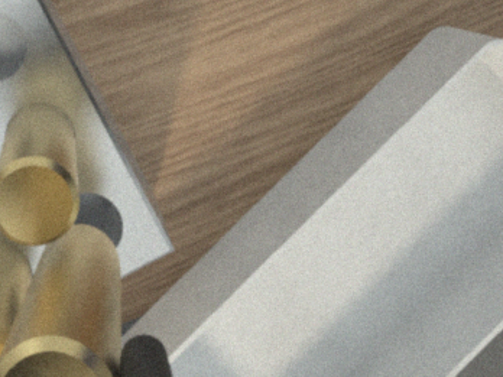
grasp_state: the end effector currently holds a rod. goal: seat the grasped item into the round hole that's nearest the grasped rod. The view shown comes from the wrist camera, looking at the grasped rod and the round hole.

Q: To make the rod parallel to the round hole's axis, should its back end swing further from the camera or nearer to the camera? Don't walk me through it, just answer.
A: further
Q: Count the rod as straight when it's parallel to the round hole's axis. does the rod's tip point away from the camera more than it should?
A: yes
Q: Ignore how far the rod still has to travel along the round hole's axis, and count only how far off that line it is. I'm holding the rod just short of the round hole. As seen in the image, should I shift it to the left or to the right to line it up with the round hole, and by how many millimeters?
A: To the right, 4 mm
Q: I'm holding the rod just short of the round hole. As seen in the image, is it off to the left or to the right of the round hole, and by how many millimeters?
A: To the left, 4 mm
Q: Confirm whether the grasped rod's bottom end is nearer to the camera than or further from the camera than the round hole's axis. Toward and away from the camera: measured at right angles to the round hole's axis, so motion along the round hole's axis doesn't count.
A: nearer
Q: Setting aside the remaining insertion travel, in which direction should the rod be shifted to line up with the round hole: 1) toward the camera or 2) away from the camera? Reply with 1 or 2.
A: 2
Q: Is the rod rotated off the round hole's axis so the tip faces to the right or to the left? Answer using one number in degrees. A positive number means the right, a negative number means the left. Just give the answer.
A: 4.1
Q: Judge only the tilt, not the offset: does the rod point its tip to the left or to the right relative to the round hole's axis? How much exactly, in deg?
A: right, 4.1°
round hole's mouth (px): [88, 227]
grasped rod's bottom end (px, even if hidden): [80, 264]
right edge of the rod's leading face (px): [114, 262]
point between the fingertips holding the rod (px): [56, 374]
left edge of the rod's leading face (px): [47, 266]
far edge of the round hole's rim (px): [90, 262]
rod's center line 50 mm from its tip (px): [70, 320]
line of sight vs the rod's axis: 15.8°
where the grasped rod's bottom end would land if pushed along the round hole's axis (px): [77, 221]
